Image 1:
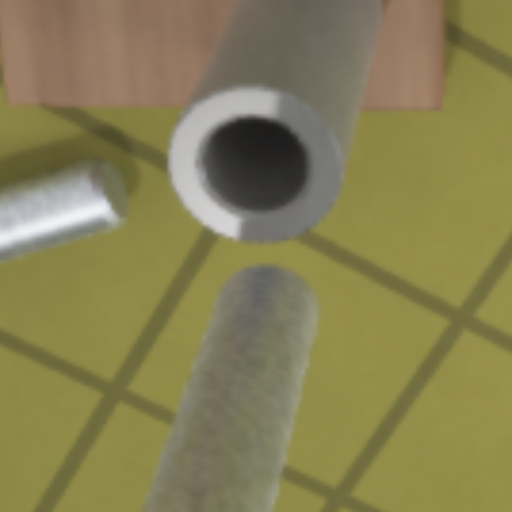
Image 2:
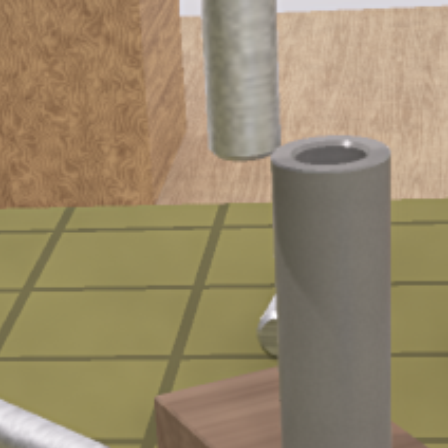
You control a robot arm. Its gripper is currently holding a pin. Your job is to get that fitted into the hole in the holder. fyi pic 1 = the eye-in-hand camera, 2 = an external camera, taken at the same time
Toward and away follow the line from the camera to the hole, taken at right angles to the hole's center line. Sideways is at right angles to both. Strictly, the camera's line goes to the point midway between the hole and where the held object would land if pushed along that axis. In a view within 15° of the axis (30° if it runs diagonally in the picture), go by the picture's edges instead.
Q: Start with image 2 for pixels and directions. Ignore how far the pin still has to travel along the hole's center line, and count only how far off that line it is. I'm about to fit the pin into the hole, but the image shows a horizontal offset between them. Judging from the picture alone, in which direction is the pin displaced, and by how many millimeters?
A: Left, 15.1 mm.
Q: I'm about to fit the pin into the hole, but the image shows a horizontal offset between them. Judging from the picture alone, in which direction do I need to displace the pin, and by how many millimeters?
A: Right, 15.1 mm.
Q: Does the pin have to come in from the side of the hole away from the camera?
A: No
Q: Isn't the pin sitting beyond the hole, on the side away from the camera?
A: No
